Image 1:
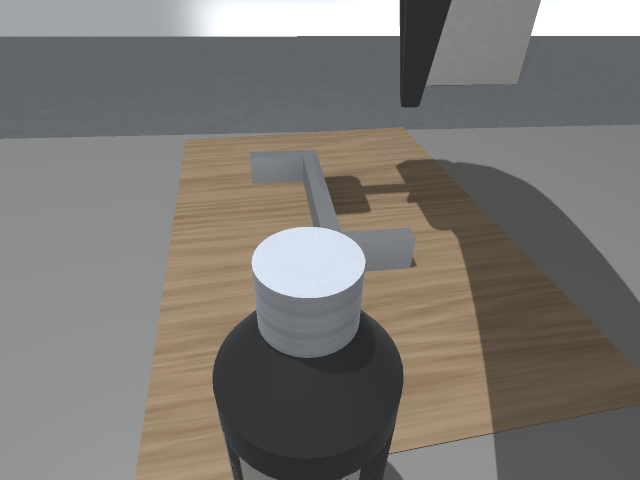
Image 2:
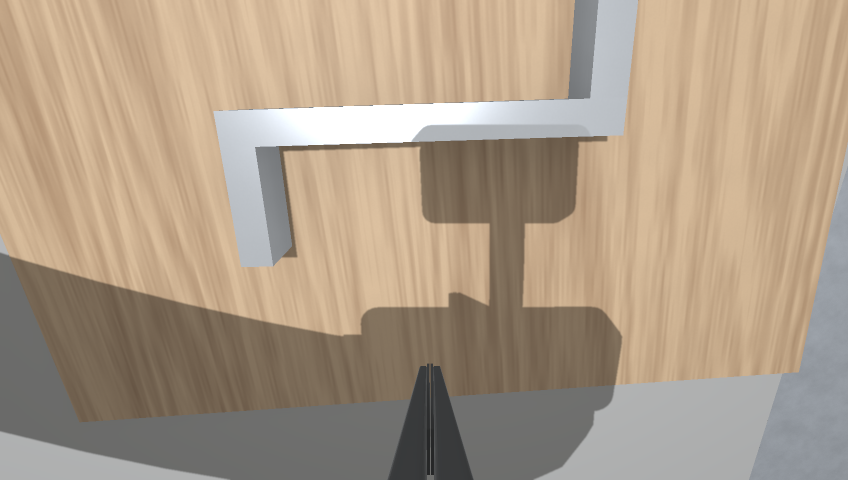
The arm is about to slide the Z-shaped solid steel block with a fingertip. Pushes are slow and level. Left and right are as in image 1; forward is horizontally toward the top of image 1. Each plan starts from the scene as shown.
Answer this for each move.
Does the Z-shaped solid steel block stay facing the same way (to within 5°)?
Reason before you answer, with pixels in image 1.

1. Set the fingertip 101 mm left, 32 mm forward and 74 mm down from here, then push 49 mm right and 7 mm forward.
Center of mass: (319, 202)
Path: (285, 171) to (337, 169)
Looking along the push, its line passes 48 mm left of the center of mass.
Pushing on the left turns it clockwise.
Answer: No.

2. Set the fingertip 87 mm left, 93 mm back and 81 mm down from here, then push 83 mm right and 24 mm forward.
Center of mass: (319, 202)
Path: (294, 260) to (405, 242)
Looking along the push, its line passes 73 mm right of the center of mass.
Pushing on the right turns it counterclockwise.
Answer: No.

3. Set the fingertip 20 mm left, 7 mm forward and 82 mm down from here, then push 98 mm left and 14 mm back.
Center of mass: (319, 202)
Path: (373, 193) to (264, 199)
Looking along the push, its line passes 11 mm right of the center of mass.
Pushing on the right turns it counterclockwise.
Answer: No.

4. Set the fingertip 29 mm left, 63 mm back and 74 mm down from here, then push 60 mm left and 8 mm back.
Center of mass: (319, 202)
Path: (372, 229) to (292, 235)
Looking along the push, its line passes 56 mm left of the center of mass.
Pushing on the left turns it clockwise.
Answer: No.

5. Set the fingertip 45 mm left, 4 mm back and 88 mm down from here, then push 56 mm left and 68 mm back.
Center of mass: (319, 202)
Path: (346, 204) to (278, 250)
Looking along the push, its line passes 14 mm left of the center of mass.
Pushing on the left turns it clockwise.
Answer: No.

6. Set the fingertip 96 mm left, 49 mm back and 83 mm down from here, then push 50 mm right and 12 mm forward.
Center of mass: (319, 202)
Path: (285, 227) to (346, 219)
Looking along the push, its line passes 29 mm right of the center of mass.
Pushing on the right turns it counterclockwise.
Answer: No.

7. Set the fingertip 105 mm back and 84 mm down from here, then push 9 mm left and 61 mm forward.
Center of mass: (319, 202)
Path: (419, 275) to (393, 226)
Looking along the push, its line passes 56 mm right of the center of mass.
Pushing on the right turns it counterclockwise.
Answer: No.

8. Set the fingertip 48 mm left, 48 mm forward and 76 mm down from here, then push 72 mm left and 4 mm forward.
Center of mass: (319, 202)
Path: (341, 166) to (268, 164)
Looking along the push, its line passes 61 mm right of the center of mass.
Pushing on the right turns it counterclockwise.
Answer: No.
